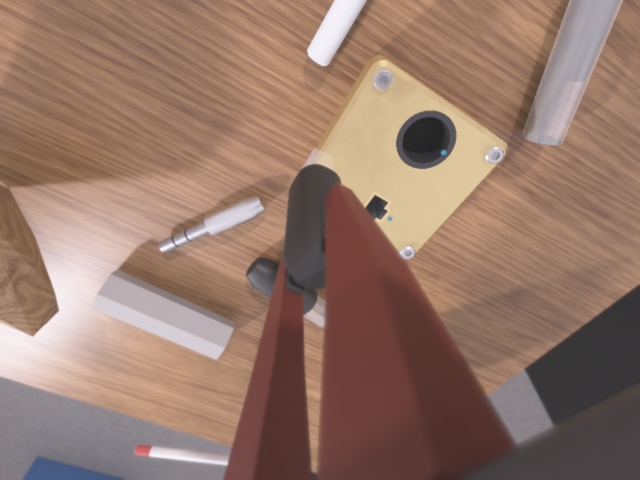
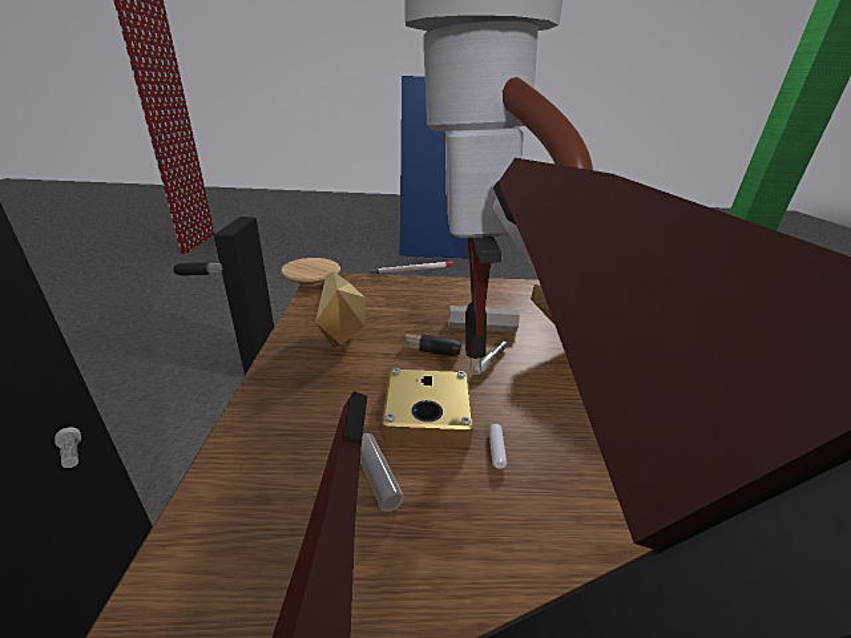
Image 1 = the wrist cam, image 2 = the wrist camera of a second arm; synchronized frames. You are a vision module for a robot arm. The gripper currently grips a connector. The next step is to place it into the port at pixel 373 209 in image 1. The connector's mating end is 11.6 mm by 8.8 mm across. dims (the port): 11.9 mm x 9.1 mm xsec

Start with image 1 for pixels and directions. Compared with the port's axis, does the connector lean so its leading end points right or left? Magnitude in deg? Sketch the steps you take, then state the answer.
Leading end at [314, 165]
50 mm back along its center line: [316, 265]
If it were straight, that would be at [303, 250]
The difference has a component of 11.3 px right
At about 4.44 px/mm, that's 11.3 / 4.44 = 2.5 mm
Its tail end leans asin(2.5 / 50) = 3° that way, so its leading end points left
Answer: 3° left
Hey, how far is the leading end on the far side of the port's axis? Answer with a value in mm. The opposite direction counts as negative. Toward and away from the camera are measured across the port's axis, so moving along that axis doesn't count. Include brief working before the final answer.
Image 1: leading end at [314, 165], port at [373, 209]
Image 2: leading end at [475, 370], port at [427, 380]
Let g be the gap along the axis, d the offset away from image 1's camera, and s the offset to the right in image 1
s ≈ -20.9 mm
In image 1 it looks -18.0 mm out along the axis: 0.48 g + 0.87 d + 0.12 s = -18.0
In image 2 it looks 9.3 mm out along the axis: 0.79 g + 0.49 d - 0.37 s = 9.3
Solving: g = 19.8 mm, d = -28.7 mm
Answer: -28.7
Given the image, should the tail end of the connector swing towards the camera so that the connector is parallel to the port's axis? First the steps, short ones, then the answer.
Leading end at [314, 165]
50 mm back along its center line: [316, 265]
If it were straight, that would be at [303, 250]
The difference has a component of 16.6 px away from the camera
At about 3.65 px/mm, that's 16.6 / 3.65 = 4.5 mm
Its tail end leans asin(4.5 / 50) = 5° that way, so its leading end points towards the camera
Answer: Yes
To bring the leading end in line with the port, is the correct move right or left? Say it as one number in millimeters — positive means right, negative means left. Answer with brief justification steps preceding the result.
Leading end at [314, 165], port at [373, 209]
Gap along the axis ≈ 19.6 mm
Pushed straight in, it lands at [317, 146]
Its miss has a component of 52.5 px left
Scale that way ≈ 2.51 px/mm
Offset = 52.5 / 2.51 = 20.9 mm
Answer: 20.9
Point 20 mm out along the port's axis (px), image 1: [378, 234]
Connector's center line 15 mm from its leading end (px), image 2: [475, 352]
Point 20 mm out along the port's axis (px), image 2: [429, 359]
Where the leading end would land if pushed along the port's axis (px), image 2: [472, 391]
